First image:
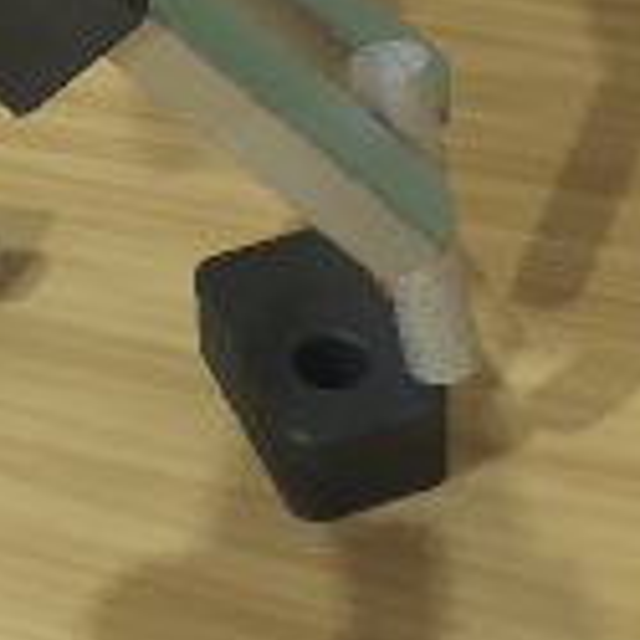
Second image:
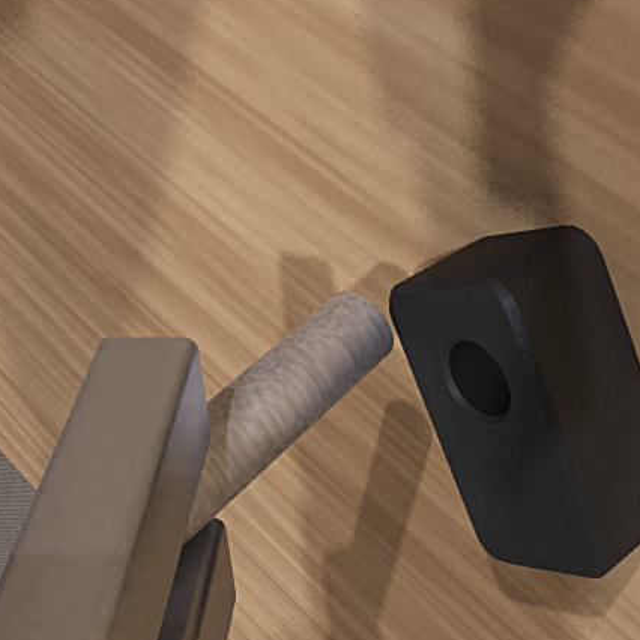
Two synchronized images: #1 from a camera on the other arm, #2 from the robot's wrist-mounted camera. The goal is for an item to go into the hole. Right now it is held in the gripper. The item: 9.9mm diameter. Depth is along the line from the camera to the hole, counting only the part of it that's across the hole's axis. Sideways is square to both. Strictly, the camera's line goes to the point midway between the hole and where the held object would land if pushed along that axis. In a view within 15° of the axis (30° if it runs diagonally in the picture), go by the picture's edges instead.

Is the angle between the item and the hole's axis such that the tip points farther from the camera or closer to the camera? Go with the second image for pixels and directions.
farther
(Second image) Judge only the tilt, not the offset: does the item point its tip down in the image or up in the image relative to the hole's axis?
up
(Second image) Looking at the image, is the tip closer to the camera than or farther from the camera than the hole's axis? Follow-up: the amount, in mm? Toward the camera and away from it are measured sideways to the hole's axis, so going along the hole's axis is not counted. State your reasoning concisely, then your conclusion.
The second image: tip at [361, 324], hole at [475, 381]
The first image: tip at [443, 360], hole at [331, 359]
Let g be the gap along the axis, d the offset away from the second image's camera, and s the offset downward in the second image
s ≈ -13.0 mm
In the second image it looks 7.9 mm out along the axis: 0.82 g + 0.57 d + 0.03 s = 7.9
In the first image it looks 14.7 mm across the axis (right is positive): 0.76 d - 0.65 s = 14.7
Solving: g = 4.4 mm, d = 8.2 mm
Final answer: 8.2 mm farther
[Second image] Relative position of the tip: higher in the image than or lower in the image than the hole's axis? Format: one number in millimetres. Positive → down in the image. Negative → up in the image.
-13.0
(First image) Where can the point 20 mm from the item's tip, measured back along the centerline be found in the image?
[420, 238]
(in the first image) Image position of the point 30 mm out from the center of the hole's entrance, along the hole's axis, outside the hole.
[325, 192]
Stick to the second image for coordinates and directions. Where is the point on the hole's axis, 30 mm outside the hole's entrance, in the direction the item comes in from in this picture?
[277, 509]
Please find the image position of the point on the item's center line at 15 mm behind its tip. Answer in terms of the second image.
[280, 396]
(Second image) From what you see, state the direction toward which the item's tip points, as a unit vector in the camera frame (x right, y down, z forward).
[0.57, -0.54, 0.62]
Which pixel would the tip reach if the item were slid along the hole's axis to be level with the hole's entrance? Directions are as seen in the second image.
[387, 310]
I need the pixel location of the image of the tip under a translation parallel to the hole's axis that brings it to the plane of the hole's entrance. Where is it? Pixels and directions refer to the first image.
[443, 384]
